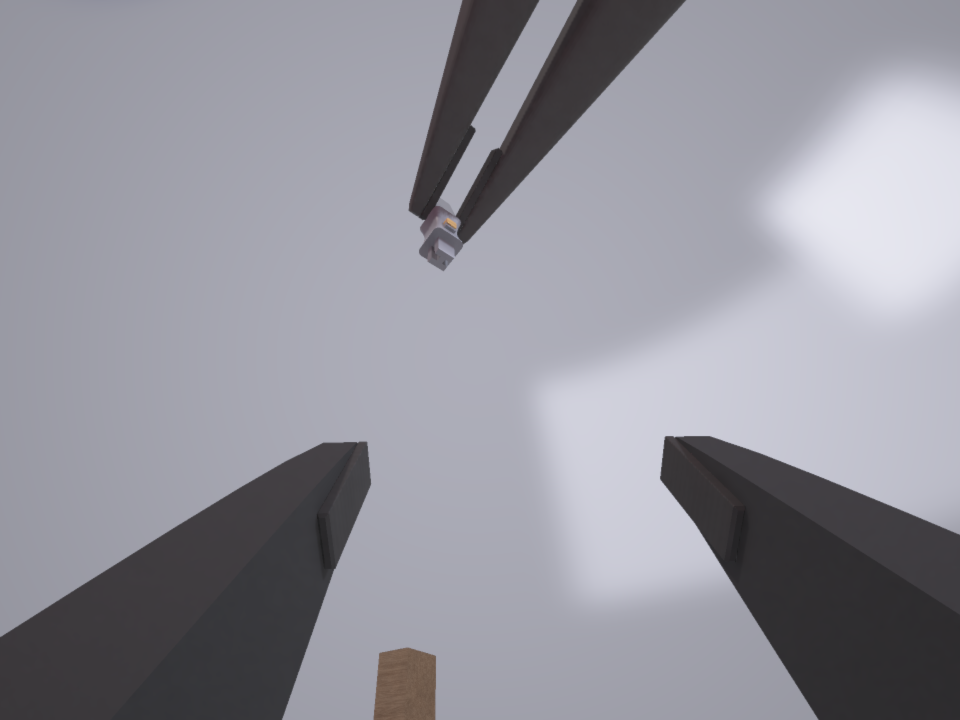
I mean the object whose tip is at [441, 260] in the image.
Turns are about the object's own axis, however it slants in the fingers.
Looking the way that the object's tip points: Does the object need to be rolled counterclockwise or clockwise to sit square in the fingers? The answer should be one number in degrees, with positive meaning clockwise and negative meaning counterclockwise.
0

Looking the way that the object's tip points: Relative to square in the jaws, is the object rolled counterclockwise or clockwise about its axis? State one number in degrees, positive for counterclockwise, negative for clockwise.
0
